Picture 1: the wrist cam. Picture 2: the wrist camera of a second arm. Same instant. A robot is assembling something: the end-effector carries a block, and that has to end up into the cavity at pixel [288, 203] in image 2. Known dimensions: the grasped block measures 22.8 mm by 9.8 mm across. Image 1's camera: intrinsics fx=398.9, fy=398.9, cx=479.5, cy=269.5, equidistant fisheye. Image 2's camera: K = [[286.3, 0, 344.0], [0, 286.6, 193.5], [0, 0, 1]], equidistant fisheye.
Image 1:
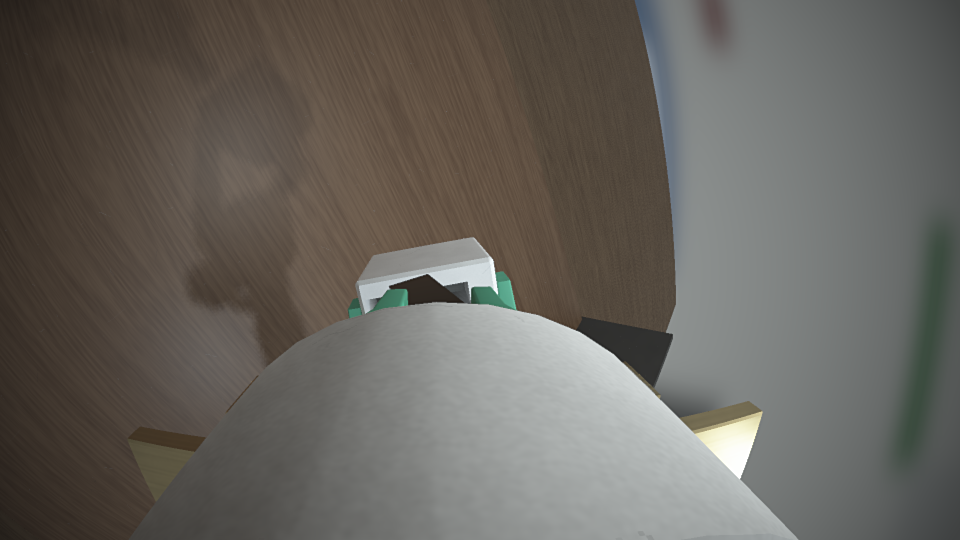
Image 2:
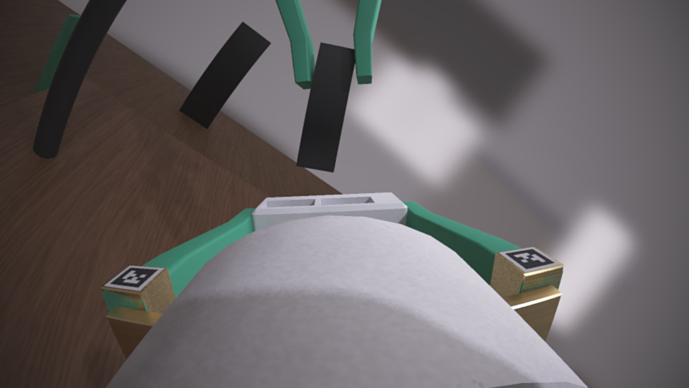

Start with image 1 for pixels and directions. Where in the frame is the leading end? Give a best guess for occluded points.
[410, 288]
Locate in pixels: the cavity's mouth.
[392, 308]
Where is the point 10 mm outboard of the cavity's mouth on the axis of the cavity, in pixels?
[390, 314]
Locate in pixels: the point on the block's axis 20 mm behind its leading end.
[418, 296]
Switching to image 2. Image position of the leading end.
[314, 168]
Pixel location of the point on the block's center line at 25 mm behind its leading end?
[322, 128]
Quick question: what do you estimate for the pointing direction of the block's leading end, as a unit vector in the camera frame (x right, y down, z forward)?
[-0.19, 0.97, 0.17]
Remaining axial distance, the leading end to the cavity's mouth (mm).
17.3 mm
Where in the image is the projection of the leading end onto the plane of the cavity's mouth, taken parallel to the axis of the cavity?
[316, 196]
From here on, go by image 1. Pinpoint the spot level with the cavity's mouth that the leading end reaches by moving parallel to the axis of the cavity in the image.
[411, 280]
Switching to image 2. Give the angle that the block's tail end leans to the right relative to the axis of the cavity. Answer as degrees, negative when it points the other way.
13
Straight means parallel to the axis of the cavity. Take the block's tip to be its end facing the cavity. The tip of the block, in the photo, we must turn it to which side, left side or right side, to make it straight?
right
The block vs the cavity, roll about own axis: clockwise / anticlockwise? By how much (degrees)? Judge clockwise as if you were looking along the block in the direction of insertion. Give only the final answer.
Anticlockwise, 4 degrees
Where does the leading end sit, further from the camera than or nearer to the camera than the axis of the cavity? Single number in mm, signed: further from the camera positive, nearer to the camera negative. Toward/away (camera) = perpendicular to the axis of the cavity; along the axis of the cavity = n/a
14.0
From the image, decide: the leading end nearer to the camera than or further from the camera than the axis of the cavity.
Further
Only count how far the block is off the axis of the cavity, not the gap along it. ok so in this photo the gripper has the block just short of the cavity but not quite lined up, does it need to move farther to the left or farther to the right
farther to the left
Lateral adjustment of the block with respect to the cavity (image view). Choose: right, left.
Left
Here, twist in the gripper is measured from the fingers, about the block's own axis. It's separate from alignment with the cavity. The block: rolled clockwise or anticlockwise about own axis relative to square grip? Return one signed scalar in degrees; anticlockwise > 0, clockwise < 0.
13
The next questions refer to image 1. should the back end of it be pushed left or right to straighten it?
left
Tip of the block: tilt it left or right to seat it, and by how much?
Right by 12°
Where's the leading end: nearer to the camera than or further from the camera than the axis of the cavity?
Nearer
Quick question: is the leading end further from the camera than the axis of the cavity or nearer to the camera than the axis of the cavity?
Nearer
